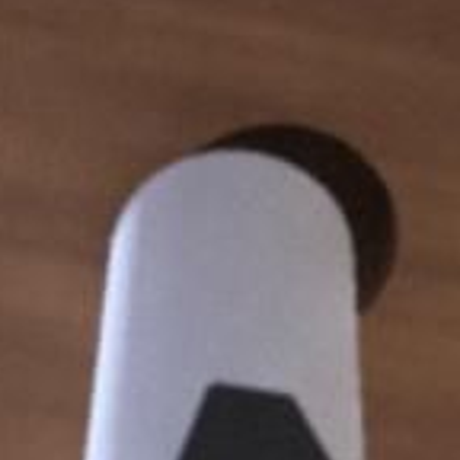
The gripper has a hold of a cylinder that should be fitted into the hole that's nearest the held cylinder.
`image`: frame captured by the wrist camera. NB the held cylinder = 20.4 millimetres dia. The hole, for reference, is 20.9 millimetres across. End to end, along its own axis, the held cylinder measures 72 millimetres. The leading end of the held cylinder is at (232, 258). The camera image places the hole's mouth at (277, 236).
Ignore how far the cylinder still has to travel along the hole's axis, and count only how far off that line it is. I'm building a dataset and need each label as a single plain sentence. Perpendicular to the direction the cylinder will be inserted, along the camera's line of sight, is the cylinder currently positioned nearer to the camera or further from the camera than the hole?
It is positioned further from the camera.

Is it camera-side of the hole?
No.

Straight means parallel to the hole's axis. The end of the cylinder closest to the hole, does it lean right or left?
It leans right.

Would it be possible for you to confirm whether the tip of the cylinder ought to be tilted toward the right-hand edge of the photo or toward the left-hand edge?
It ought to be tilted toward the left-hand edge.

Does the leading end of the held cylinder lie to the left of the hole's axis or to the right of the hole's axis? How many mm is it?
3.9 mm left

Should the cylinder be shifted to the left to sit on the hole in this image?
No

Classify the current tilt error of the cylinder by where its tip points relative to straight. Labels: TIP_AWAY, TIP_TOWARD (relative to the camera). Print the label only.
TIP_TOWARD

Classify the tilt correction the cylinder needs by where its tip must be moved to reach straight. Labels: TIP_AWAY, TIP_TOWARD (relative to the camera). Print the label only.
TIP_AWAY

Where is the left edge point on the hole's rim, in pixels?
(156, 241)

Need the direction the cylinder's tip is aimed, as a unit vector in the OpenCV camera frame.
[0.03, -0.36, 0.93]

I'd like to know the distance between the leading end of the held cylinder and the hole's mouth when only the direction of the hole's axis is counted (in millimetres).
2.5

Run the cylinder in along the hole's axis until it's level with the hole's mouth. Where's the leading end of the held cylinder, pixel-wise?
(232, 245)

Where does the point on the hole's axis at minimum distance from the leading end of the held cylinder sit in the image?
(277, 248)

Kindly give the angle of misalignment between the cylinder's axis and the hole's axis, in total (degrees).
5.3
